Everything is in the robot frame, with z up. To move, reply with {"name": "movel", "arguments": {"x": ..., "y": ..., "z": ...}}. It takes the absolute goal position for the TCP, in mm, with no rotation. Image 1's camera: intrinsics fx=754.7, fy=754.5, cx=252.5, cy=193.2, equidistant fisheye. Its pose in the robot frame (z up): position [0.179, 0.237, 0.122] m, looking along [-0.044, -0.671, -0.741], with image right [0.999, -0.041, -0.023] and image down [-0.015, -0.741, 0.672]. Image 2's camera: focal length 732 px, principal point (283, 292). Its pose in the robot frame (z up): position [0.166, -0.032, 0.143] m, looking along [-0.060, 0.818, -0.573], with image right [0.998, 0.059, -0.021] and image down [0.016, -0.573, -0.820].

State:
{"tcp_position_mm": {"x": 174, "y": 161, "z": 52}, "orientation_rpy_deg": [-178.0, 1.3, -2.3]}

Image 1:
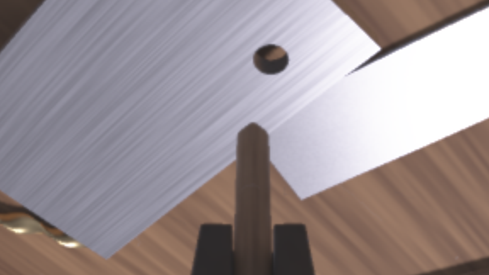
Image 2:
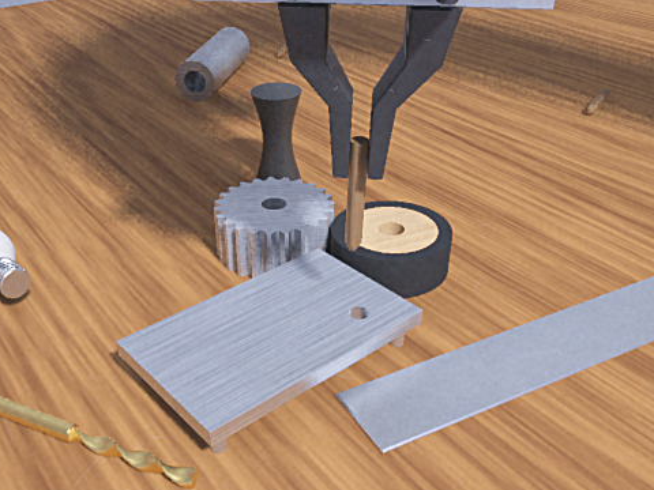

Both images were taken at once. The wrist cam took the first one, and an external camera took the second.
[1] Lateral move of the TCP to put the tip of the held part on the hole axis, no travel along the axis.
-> {"name": "movel", "arguments": {"x": 177, "y": 159, "z": 52}}
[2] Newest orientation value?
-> [-178.0, 1.3, -2.3]
